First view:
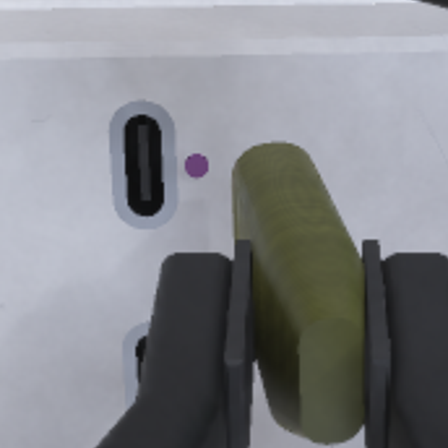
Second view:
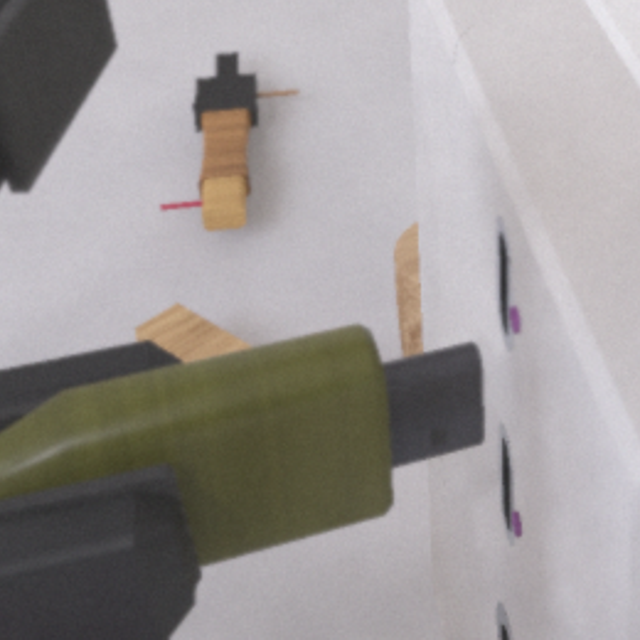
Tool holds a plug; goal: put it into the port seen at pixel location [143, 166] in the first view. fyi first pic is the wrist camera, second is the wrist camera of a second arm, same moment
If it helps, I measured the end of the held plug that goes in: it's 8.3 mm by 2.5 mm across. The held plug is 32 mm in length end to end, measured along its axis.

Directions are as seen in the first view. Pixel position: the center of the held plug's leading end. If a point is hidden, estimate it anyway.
(262, 196)
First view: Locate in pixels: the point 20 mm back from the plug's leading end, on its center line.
(301, 299)
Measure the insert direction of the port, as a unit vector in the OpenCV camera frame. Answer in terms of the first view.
[-0.07, -0.41, 0.91]
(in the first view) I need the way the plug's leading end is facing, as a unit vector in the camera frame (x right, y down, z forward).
[-0.16, -0.41, 0.90]
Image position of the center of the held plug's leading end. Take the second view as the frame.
(479, 392)
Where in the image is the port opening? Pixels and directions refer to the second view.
(504, 284)
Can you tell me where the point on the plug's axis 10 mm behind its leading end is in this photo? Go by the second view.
(335, 429)
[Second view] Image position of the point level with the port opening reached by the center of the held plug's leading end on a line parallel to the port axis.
(535, 381)
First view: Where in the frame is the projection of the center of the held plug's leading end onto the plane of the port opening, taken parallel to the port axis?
(260, 180)
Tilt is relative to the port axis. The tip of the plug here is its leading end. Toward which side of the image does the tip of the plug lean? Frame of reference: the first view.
Left
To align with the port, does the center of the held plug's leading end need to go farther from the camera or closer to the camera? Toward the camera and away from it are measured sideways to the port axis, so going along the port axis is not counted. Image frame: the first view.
closer
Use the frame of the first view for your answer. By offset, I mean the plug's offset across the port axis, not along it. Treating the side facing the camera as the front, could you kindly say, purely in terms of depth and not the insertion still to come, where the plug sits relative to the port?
Behind it
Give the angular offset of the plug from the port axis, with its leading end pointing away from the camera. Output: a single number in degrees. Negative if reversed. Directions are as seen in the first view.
0
